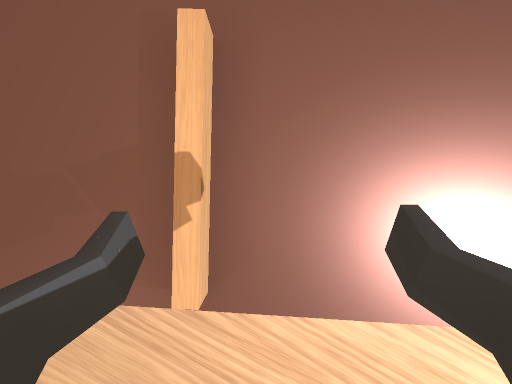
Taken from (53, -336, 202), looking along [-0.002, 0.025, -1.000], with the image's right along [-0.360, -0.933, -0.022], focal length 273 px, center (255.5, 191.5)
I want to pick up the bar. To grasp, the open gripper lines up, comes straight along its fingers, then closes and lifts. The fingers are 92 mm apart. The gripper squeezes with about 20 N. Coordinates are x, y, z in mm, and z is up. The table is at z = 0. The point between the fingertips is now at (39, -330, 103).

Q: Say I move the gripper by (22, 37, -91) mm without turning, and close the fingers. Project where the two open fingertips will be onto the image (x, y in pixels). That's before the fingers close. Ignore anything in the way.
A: (136, 202) and (267, 199)

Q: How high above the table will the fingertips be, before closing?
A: 13 mm

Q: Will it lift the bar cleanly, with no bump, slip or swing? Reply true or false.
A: true
